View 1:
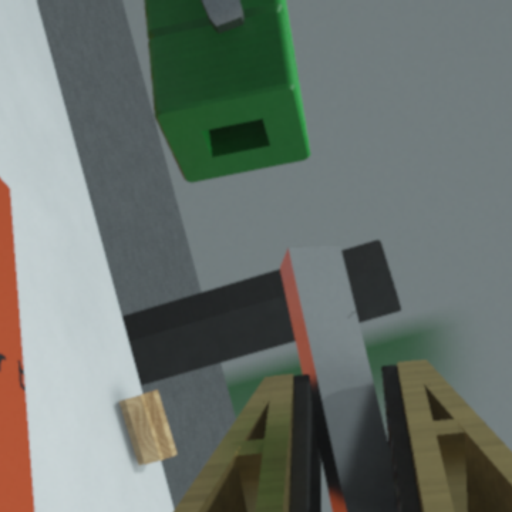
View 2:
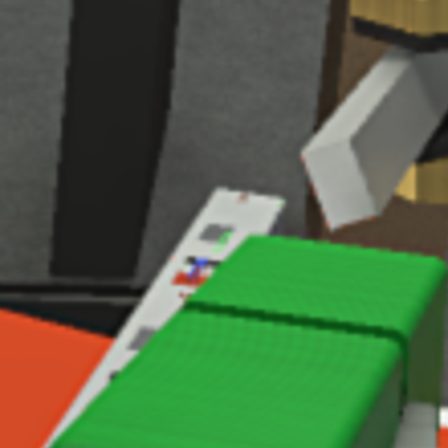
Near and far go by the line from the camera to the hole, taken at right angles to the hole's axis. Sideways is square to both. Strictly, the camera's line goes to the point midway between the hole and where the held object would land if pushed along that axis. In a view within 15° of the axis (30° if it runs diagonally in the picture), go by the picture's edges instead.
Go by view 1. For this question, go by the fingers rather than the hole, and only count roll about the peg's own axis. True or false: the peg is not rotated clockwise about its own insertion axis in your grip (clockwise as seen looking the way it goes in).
False
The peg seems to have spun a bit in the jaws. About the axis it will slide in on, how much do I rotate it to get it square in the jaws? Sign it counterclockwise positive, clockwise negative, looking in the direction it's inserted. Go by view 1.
21°
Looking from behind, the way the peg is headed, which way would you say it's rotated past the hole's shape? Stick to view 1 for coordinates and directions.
Clockwise.
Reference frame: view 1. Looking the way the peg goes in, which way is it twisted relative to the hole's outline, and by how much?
Clockwise, 23°
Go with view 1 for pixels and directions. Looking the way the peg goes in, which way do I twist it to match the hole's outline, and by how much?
Counterclockwise, 23°
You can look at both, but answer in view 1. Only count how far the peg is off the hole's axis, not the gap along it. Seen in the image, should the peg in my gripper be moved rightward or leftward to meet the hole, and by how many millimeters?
Leftward, 8 mm
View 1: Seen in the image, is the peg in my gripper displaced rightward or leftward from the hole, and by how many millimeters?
Rightward, 8 mm
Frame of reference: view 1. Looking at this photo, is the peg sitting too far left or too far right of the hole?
It's sitting too far right.
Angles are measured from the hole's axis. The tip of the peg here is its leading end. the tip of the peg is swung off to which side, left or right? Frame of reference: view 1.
left
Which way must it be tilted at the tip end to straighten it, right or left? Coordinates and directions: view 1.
right
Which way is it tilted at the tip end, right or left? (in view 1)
left
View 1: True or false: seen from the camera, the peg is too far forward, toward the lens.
False
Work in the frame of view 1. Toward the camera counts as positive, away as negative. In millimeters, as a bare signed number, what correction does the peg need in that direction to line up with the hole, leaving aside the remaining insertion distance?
5
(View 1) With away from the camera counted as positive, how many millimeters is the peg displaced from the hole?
5 mm
